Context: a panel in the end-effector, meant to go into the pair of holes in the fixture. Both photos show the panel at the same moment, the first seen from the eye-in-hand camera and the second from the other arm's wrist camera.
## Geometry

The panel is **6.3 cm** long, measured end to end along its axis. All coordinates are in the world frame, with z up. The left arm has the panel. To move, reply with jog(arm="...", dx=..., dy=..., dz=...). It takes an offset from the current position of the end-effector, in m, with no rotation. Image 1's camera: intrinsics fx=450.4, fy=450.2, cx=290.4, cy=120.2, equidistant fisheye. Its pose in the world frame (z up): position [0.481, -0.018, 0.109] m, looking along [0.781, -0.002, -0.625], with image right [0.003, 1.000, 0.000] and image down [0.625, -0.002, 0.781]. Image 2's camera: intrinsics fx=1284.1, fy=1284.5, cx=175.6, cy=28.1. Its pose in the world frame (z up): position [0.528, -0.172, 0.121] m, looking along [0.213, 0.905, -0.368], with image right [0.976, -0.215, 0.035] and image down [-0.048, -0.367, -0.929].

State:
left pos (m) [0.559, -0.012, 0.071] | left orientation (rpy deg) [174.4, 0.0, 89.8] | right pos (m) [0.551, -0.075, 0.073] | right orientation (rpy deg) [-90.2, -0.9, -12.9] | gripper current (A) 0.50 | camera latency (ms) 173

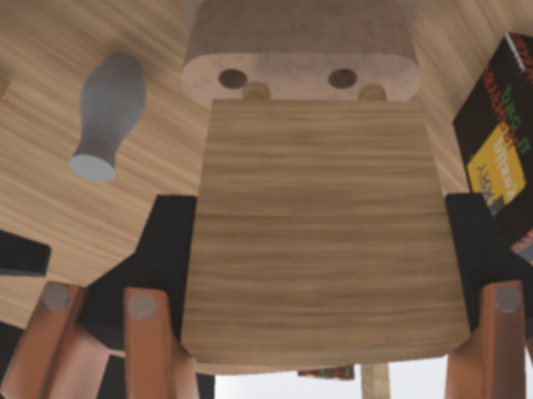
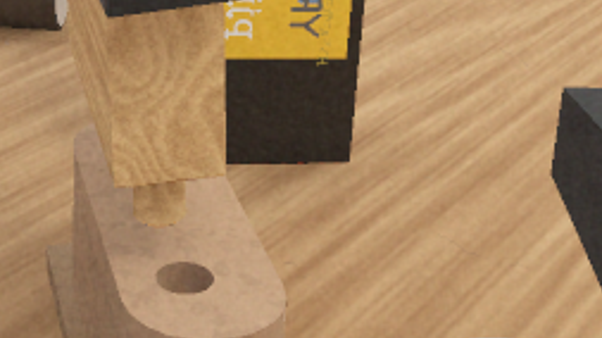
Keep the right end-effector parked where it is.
jog(arm="right", dx=0.000, dy=0.000, dz=0.000)
